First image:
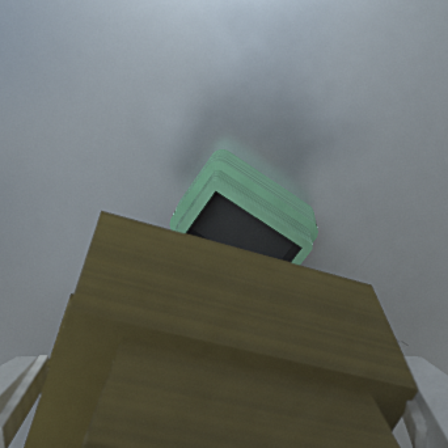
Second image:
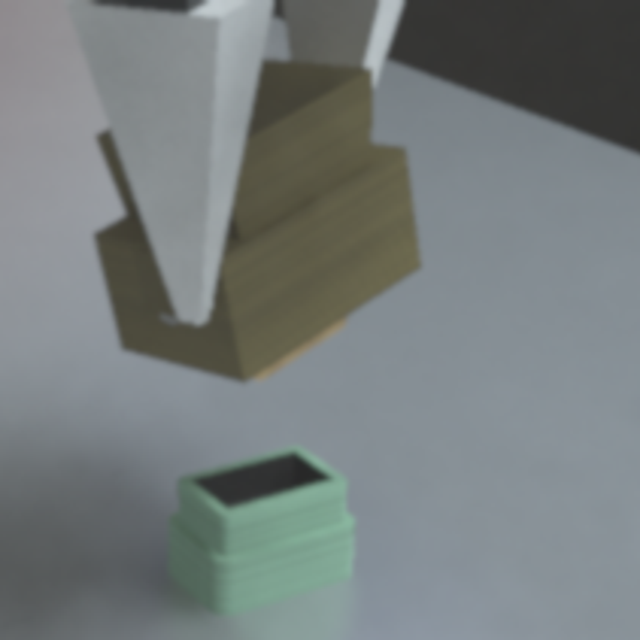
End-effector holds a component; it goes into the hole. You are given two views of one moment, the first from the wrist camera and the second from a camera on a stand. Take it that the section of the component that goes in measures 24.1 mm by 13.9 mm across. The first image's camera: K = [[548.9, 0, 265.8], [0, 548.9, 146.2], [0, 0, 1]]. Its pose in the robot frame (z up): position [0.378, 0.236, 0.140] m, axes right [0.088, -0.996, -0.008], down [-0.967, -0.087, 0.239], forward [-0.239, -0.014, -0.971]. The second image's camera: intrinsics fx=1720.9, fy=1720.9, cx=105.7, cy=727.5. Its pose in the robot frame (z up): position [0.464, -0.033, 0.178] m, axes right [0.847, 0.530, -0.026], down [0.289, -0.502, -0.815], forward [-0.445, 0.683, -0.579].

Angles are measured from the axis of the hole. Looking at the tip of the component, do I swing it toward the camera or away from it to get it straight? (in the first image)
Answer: Away

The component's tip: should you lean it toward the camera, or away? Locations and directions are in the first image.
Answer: away

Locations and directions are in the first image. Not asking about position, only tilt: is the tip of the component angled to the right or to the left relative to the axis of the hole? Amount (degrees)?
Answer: left, 8°

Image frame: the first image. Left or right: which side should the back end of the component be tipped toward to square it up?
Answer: Left

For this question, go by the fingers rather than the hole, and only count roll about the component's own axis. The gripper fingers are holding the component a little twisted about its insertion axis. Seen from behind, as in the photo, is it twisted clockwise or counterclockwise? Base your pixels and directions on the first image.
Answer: Clockwise

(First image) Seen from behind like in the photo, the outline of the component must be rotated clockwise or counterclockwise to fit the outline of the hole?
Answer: clockwise

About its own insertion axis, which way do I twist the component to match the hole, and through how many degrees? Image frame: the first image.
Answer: Clockwise, through 14 degrees.
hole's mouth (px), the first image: (242, 242)
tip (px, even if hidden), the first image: (210, 296)
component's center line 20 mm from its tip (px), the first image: (212, 379)
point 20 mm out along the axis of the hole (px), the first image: (237, 284)
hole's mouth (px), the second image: (262, 479)
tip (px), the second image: (278, 347)
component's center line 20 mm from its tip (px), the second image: (259, 247)
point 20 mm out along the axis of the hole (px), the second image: (265, 384)
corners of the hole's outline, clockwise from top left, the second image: (190, 479), (295, 451), (335, 479), (227, 509)
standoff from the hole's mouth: 26 mm
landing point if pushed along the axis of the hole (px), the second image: (274, 470)
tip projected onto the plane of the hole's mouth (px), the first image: (222, 240)

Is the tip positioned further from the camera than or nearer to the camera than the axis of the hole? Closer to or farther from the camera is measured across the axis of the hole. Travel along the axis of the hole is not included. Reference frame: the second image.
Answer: further

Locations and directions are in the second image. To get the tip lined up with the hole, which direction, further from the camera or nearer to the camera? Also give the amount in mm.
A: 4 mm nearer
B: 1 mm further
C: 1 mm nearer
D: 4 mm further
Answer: A

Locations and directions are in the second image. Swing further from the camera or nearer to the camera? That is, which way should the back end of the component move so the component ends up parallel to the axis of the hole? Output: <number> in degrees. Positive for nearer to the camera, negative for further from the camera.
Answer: -3
